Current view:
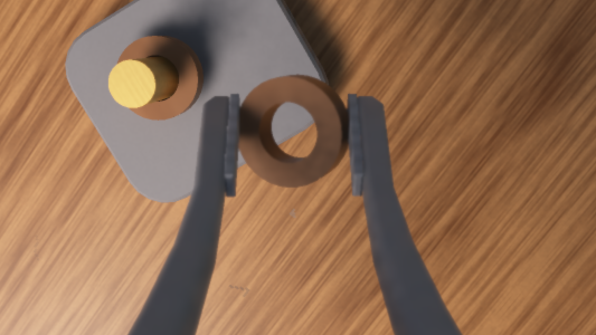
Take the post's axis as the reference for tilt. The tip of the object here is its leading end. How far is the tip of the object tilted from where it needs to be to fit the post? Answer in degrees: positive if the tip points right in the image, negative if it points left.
+13°
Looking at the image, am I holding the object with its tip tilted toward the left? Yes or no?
No
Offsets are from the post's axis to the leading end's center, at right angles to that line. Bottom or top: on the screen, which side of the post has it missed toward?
bottom
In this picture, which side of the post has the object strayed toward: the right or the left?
It has strayed toward the right.
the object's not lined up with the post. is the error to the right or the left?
to the right
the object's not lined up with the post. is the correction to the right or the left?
to the left
